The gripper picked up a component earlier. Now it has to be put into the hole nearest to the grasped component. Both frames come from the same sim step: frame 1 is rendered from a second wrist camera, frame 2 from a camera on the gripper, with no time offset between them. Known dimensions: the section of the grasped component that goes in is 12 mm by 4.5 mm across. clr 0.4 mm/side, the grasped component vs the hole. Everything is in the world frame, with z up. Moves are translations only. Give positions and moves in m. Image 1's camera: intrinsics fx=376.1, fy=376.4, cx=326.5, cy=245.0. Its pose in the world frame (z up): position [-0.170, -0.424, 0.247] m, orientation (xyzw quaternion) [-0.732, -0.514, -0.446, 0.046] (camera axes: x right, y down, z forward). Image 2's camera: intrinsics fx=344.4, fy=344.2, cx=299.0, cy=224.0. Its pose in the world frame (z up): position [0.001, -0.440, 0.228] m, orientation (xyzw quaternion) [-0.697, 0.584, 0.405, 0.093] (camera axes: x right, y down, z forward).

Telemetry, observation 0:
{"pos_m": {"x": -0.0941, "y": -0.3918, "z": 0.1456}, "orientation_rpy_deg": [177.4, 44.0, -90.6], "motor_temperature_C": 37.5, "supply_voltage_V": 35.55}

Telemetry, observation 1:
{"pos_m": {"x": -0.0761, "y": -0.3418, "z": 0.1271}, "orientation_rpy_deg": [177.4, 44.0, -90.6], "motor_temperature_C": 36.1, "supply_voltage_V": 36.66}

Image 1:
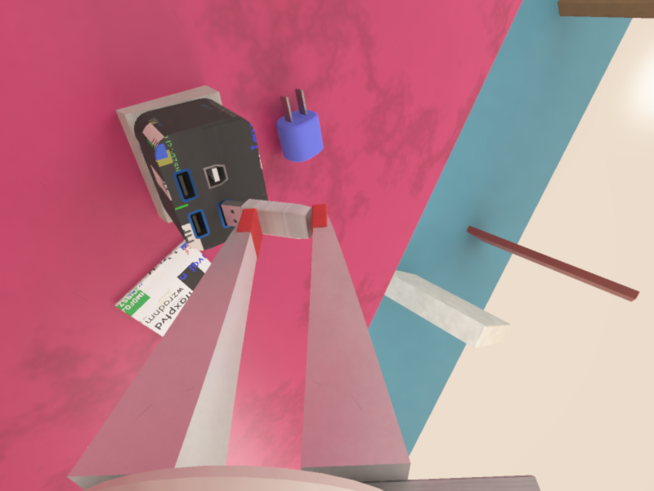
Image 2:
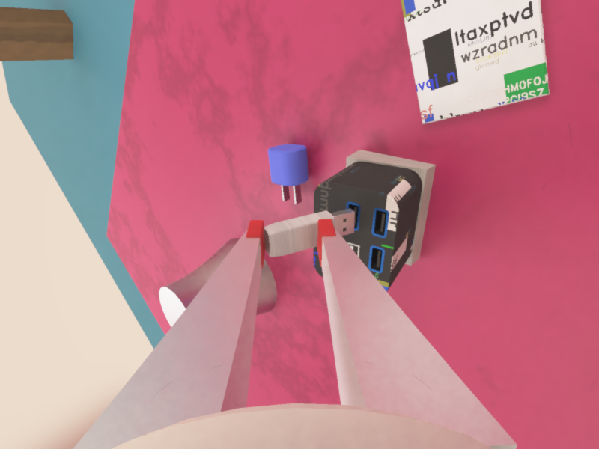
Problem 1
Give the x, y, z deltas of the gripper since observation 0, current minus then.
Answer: {"x": 0.0180, "y": 0.0500, "z": -0.0185}
